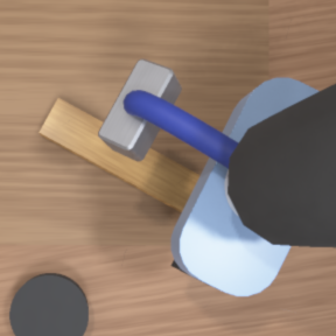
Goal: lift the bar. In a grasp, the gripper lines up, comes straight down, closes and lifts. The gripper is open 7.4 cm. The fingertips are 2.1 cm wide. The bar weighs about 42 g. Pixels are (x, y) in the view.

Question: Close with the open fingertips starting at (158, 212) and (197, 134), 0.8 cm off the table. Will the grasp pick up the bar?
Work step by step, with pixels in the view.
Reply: Way in: clear.
The fingers overlap it by 0.6 cm from their tips.
Width at the pads: 3.4 cm
Once gripped, the pads press on it head-on.
Weight: about 42 g
Center of mass: (127, 159), 4.4 cm horizontally from the middle of where it's gripped
The pads can hold that.
Answer: Yes
